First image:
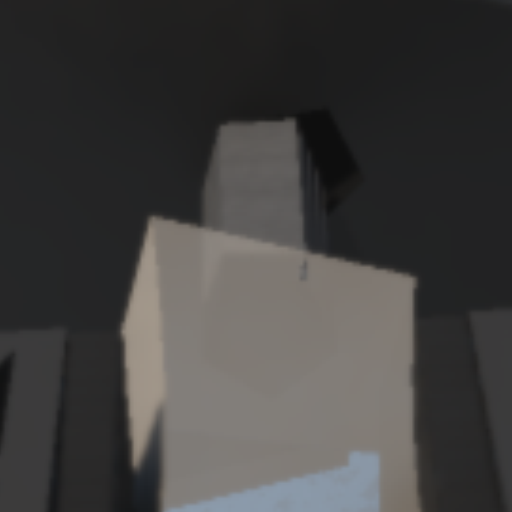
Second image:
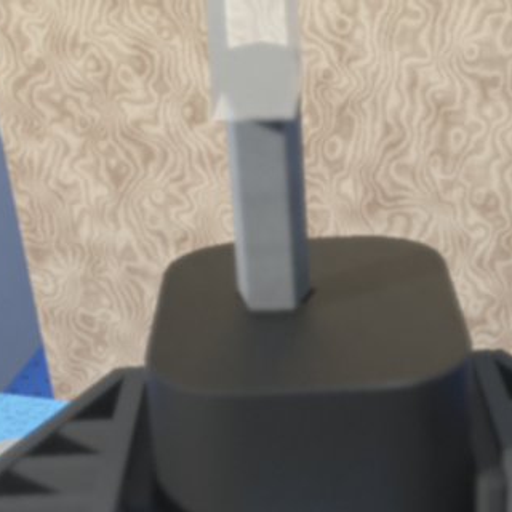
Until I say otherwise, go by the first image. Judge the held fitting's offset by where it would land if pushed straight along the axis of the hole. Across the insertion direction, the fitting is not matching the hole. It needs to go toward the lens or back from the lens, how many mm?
Back from the lens, 0.8 mm.
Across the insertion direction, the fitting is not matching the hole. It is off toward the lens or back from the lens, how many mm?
Toward the lens, 0.8 mm.
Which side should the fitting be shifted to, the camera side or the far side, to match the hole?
The far side, 0.8 mm.
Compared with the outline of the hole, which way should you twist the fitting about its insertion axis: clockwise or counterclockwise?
Twist it counterclockwise.
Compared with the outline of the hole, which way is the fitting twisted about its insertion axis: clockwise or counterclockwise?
It's twisted clockwise.
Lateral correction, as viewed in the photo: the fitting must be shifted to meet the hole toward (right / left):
Right
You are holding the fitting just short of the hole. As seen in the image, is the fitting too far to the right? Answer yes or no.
No
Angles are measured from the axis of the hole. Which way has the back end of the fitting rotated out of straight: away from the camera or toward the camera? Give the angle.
Toward the camera, 2°
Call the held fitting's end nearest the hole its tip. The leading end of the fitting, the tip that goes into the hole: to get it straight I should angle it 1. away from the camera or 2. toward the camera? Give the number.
2
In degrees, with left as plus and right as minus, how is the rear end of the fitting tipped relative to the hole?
+4°
